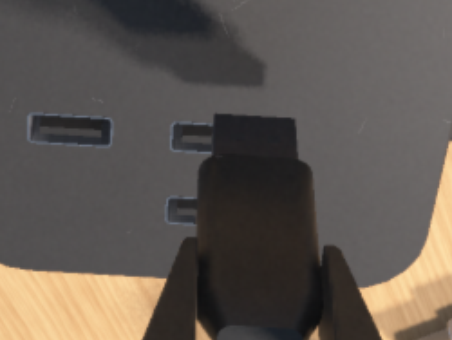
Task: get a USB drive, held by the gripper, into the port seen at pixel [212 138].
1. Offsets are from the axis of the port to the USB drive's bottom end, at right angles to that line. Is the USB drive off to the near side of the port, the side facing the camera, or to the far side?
near
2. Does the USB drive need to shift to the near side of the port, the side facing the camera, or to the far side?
far
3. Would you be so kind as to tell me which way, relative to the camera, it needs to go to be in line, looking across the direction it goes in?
Away from the camera
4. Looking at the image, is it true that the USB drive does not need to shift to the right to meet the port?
Yes
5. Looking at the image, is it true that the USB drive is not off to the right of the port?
No
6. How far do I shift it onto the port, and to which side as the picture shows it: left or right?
6.1 mm to the left
